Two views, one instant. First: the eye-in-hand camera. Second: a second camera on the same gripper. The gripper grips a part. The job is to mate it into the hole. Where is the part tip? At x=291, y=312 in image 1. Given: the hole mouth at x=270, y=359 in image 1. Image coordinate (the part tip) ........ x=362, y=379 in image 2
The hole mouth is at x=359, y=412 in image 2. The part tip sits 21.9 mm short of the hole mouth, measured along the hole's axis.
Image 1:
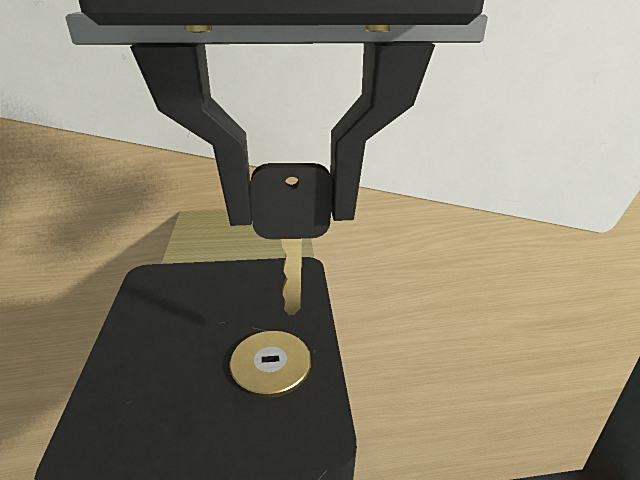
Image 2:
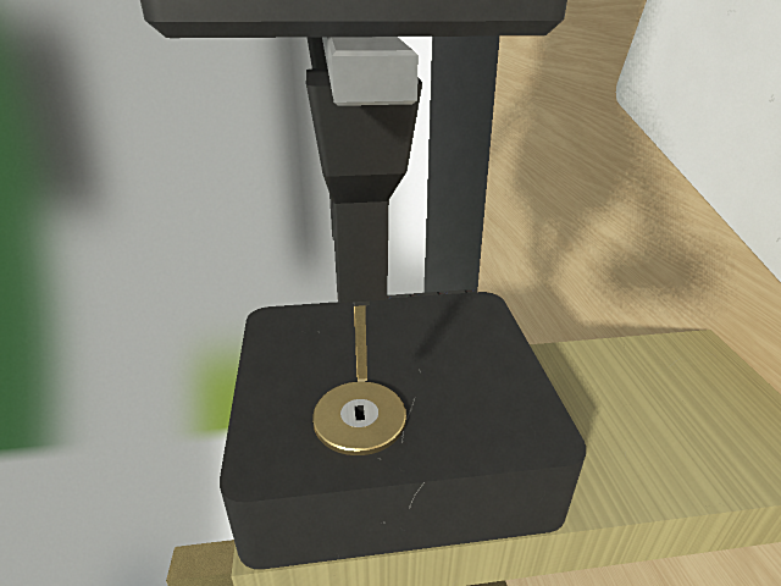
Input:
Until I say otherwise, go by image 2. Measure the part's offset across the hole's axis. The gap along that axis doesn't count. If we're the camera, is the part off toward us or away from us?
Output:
toward us

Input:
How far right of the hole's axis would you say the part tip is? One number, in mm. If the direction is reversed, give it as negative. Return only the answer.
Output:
1

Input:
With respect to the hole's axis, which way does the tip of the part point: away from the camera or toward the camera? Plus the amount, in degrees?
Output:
away, 1 degree

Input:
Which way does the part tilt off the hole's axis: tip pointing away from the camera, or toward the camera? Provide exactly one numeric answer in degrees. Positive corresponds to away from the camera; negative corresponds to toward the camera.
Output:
1
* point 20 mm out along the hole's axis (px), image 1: x=267, y=319
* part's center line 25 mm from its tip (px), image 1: x=291, y=253
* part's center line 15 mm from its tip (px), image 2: x=360, y=338
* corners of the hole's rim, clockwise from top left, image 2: x=354, y=405, x=363, y=405, x=365, y=419, x=355, y=420
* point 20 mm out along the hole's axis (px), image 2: x=357, y=365
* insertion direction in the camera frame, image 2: [-0.01, 0.84, 0.54]
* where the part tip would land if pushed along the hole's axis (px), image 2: x=363, y=432
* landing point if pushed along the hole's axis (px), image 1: x=292, y=356

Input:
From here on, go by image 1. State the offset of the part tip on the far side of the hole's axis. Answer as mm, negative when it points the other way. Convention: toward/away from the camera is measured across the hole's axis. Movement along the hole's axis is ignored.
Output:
1
